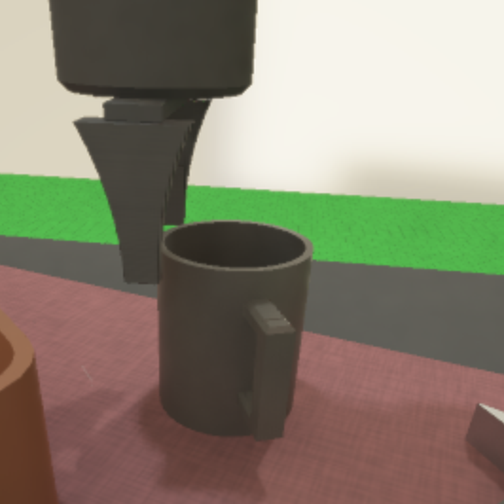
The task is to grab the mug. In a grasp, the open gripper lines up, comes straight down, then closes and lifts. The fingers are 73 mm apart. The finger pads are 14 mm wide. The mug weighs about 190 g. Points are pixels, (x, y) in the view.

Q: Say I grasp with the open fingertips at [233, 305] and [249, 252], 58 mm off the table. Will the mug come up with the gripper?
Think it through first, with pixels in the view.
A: Way in: clear.
The fingers overlap it by 26 mm from their tips.
Width at the pads: 4 mm
Once gripped, the pads press on it about 10° from head-on.
Weight: about 190 g
Center of mass: [233, 340], 39 mm horizontally from the middle of where it's gripped
The pads can hold that.
Answer: Yes.
